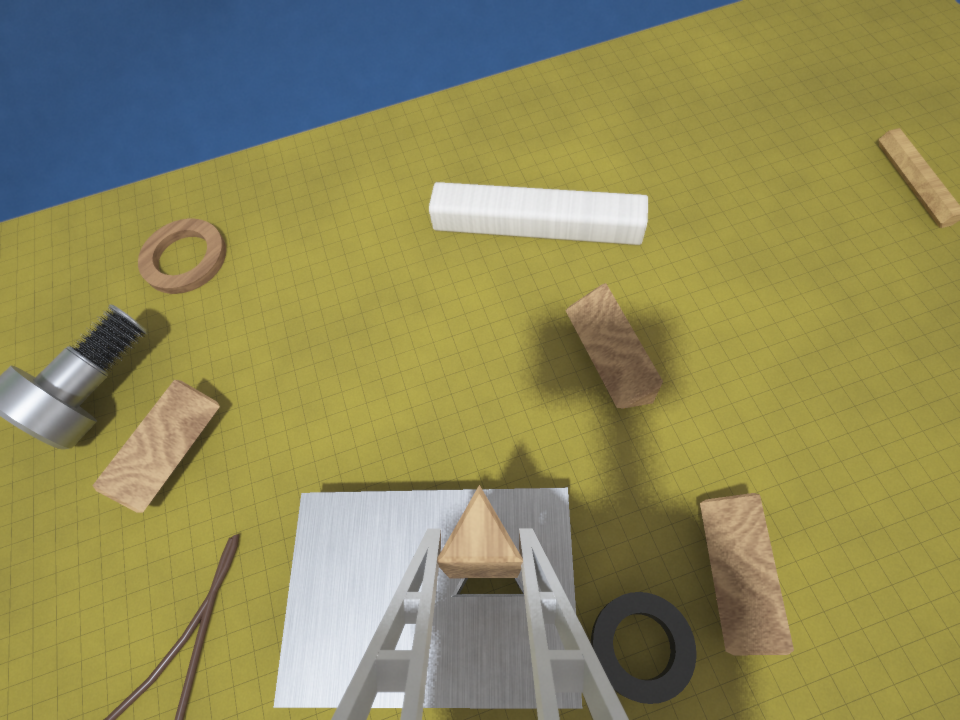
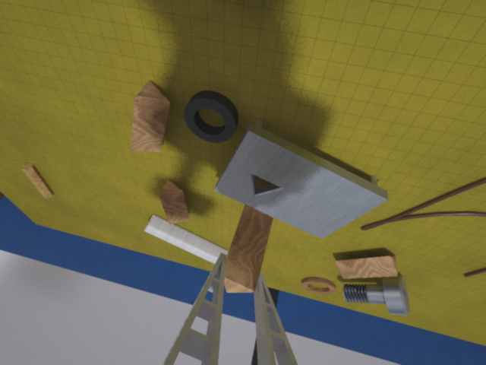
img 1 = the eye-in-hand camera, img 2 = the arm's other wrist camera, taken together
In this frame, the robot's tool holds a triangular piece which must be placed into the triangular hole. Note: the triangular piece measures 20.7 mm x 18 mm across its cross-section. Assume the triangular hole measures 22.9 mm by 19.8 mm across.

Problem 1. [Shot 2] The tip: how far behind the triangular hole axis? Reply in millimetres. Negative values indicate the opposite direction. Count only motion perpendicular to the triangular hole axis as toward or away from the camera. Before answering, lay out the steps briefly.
Tip at (255, 213), triangular hole at (262, 186)
Gap along the axis ≈ 22.0 mm
Pushed straight in, it lands at (262, 188)
Its miss has a component of 1.7 px away from the viewer
Scale that way ≈ 0.88 px/mm
Offset = 1.7 / 0.88 = 1.9 mm
Answer: 1.9
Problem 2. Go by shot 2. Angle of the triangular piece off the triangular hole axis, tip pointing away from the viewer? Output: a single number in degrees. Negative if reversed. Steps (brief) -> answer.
If it were straight, the triangular piece would be seen about 57° from end-on
It's seen about 54° from end-on
Its tail end leans 57 - 54 = 3° toward the viewer, so its tip points away from the viewer
Answer: 3
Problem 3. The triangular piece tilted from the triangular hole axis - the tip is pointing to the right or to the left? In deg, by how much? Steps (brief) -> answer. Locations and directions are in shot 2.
Tip at (255, 213)
50 mm back along its center line: (234, 286)
If it were straight, that would be at (237, 288)
The difference has a component of 3.4 px to the left
At about 1.84 px/mm, that's 3.4 / 1.84 = 1.8 mm
Its tail end leans asin(1.8 / 50) = 2° that way, so its tip points to the right
Answer: right, 2°
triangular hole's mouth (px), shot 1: (489, 573)
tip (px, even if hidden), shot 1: (483, 557)
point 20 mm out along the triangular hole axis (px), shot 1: (485, 565)
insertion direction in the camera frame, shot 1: [0.07, 0.44, 0.90]
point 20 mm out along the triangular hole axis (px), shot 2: (256, 209)
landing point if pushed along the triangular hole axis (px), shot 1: (487, 567)
